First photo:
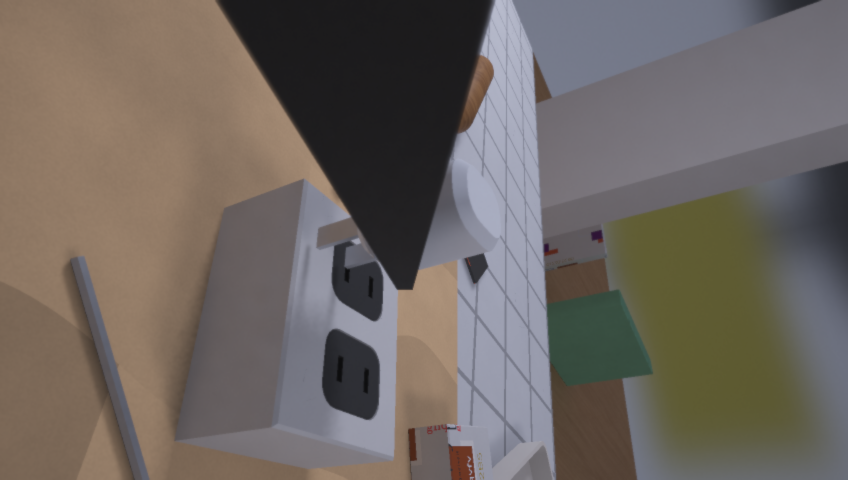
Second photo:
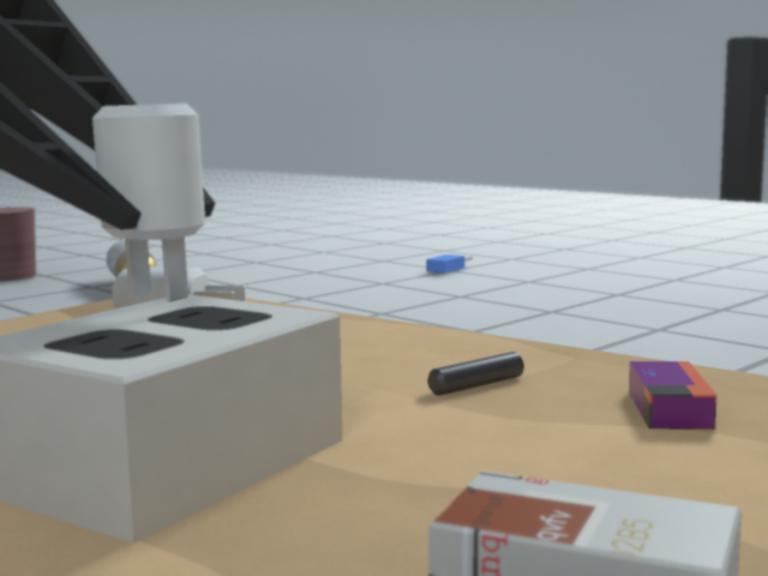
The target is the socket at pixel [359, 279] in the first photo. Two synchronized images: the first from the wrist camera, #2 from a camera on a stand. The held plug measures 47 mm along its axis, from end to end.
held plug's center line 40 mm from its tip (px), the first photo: (459, 210)
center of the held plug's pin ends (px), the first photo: (332, 249)
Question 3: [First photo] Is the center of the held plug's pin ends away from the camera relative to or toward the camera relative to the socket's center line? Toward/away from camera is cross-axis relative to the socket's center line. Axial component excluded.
toward
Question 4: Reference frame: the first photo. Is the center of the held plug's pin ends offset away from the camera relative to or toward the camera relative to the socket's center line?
toward
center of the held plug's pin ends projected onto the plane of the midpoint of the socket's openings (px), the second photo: (159, 309)
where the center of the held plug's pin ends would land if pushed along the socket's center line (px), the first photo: (324, 251)
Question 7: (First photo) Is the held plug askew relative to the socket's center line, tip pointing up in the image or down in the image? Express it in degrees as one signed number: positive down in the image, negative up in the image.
0
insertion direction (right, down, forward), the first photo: [-0.88, 0.25, 0.41]
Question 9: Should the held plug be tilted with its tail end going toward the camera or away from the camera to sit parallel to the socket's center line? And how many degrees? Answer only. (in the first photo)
away, 1°
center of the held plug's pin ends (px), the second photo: (158, 297)
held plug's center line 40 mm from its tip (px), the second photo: (147, 134)
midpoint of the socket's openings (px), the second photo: (210, 317)
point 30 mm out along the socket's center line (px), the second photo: (204, 191)
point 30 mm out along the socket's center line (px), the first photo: (446, 256)
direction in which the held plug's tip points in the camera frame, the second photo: [0.03, 0.98, 0.17]
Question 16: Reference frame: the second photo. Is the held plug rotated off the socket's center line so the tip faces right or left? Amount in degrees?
right, 1°
